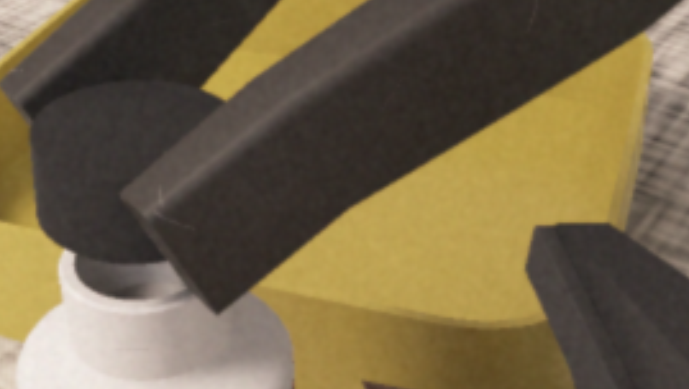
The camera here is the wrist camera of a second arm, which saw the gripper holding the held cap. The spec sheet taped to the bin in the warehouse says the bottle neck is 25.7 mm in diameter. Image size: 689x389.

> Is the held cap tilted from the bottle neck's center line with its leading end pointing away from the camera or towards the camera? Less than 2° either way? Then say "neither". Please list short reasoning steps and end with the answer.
If it were straight, the held cap would be seen about 57° from end-on
It's seen about 58° from end-on
Its upper end leans 58 - 57 = 1° away from the camera, so its leading end points towards the camera
So: neither
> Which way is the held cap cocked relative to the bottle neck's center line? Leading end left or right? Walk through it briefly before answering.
Leading end at (138, 207)
10 mm back along its center line: (136, 147)
If it were straight, that would be at (132, 149)
The difference has a component of 4.5 px right
At about 7.03 px/mm, that's 4.5 / 7.03 = 0.6 mm
Its upper end leans asin(0.6 / 10) = 3° that way, so its leading end points left
So: Left
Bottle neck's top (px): (142, 257)
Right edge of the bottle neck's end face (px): (223, 248)
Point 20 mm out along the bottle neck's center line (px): (129, 144)
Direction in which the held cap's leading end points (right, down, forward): [0.05, 0.86, 0.50]
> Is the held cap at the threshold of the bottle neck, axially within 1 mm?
No
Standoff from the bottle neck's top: 9.4 mm
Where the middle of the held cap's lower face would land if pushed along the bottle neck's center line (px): (144, 259)
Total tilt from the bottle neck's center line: 4°
